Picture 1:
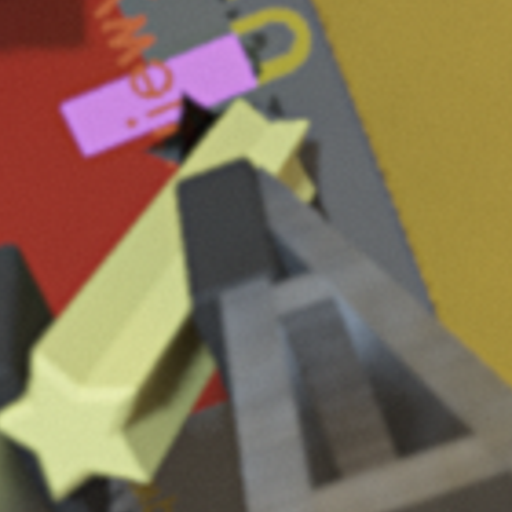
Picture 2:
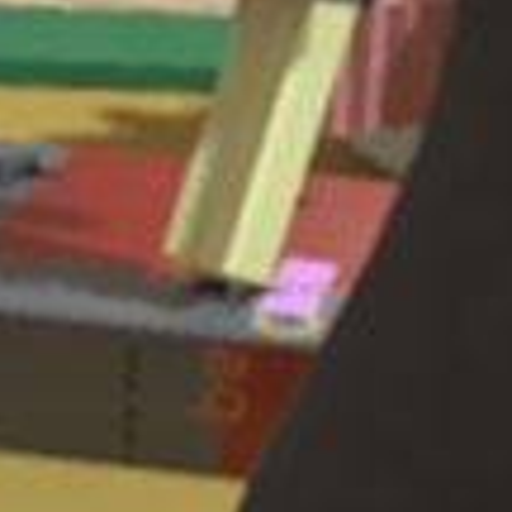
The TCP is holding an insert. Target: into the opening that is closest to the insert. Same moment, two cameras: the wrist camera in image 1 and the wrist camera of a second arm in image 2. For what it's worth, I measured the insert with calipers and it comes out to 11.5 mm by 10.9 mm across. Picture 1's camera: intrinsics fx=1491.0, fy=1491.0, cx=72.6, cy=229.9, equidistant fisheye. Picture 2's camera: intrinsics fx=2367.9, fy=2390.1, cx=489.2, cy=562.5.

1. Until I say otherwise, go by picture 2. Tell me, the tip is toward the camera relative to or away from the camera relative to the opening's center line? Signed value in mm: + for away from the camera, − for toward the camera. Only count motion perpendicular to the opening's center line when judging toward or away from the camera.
-5

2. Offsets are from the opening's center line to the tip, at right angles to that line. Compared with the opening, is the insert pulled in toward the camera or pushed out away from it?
Pulled in

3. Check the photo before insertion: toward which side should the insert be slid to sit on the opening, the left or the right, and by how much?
The right, 2 mm

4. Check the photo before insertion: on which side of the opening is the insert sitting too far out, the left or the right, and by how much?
The left, 2 mm

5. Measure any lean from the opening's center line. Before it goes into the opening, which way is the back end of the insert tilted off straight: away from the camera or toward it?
The back end is tilted 15° away from the camera.

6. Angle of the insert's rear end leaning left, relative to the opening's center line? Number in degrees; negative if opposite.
-15

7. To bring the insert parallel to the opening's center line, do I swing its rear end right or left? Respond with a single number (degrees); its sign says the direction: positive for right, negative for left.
-15
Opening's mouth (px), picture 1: (207, 146)
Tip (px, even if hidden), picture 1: (263, 152)
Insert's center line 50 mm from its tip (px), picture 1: (86, 408)
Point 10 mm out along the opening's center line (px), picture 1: (216, 193)
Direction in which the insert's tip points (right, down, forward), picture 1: [0.35, -0.39, 0.85]
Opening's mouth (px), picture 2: (231, 286)
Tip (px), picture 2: (210, 271)
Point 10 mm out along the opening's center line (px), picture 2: (236, 195)
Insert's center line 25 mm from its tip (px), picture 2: (284, 40)
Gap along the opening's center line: 3 mm
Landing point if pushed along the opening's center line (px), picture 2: (209, 298)
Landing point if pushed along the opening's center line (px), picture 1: (260, 139)

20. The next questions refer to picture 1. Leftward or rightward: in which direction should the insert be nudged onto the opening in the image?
Leftward
